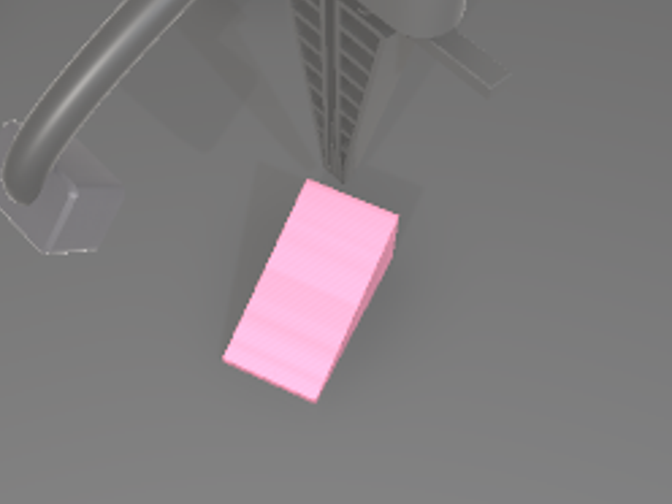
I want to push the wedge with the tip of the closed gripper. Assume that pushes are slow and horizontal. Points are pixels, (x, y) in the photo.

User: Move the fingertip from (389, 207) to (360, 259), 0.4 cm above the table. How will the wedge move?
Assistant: It slides, and turns clockwise by about 15° (seen from above).
